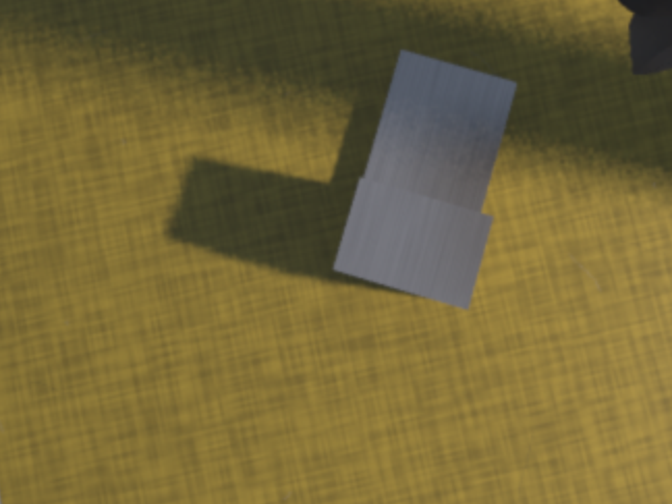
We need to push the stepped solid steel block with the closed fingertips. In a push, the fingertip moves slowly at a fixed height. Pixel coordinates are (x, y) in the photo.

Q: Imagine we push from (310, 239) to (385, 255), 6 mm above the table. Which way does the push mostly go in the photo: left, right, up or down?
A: right

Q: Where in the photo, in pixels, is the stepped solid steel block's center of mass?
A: (417, 216)

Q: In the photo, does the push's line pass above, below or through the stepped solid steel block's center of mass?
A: Below it

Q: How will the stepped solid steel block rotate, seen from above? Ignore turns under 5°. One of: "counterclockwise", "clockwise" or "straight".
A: counterclockwise
